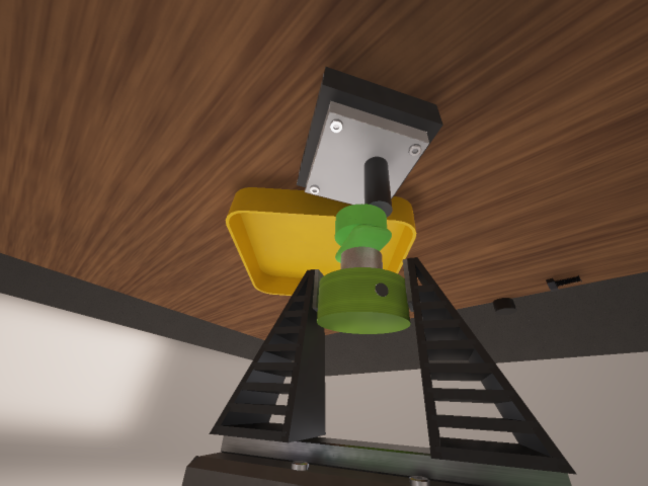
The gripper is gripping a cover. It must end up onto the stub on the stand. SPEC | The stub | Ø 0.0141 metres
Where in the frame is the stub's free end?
(378, 210)

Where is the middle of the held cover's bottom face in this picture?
(360, 219)

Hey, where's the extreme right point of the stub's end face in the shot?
(392, 210)

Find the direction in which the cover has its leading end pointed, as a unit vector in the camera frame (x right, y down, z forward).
[0.05, -0.87, 0.50]

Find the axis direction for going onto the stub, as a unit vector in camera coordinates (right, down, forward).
[0.08, -0.81, 0.58]

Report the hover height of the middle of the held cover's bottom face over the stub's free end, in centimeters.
0.63 cm

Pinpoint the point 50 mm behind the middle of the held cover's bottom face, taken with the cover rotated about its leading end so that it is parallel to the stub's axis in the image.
(361, 315)

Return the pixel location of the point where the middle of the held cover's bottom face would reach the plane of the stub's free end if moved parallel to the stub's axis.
(360, 209)

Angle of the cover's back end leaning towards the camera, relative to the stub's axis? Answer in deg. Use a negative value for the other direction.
-5.8

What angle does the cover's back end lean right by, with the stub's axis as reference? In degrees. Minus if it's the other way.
0.4

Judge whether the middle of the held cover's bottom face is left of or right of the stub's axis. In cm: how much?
Left, 0.90 cm

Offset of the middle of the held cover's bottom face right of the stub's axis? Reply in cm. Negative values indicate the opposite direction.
-0.90

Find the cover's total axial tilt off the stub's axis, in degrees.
5.8°
